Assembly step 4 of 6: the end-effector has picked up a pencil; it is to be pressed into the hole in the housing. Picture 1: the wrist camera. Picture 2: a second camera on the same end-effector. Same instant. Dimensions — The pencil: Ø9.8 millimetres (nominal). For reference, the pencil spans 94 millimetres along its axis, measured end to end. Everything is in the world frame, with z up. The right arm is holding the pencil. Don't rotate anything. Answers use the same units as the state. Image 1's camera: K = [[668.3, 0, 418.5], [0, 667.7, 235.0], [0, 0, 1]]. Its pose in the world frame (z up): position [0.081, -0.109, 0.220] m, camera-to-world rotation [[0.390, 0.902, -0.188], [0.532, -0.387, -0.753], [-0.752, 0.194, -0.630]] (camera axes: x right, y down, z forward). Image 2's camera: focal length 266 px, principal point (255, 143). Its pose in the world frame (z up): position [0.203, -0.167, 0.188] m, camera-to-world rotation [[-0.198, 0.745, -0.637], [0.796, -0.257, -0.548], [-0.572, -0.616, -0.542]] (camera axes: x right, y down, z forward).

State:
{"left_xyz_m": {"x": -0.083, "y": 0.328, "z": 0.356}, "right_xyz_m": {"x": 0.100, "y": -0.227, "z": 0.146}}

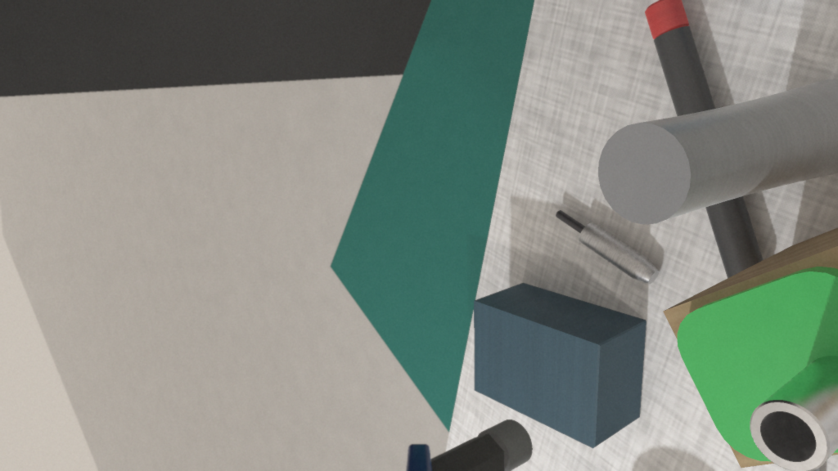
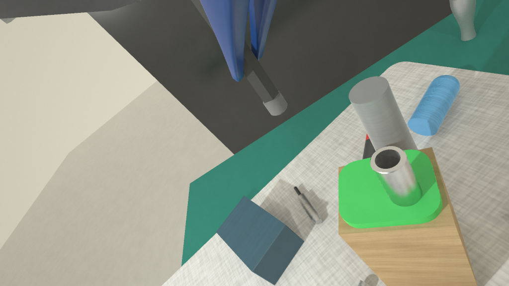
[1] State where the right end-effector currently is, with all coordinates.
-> {"x": 0.100, "y": -0.227, "z": 0.146}
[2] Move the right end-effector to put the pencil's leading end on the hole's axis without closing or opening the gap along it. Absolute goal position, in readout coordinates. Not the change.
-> {"x": 0.119, "y": -0.188, "z": 0.146}
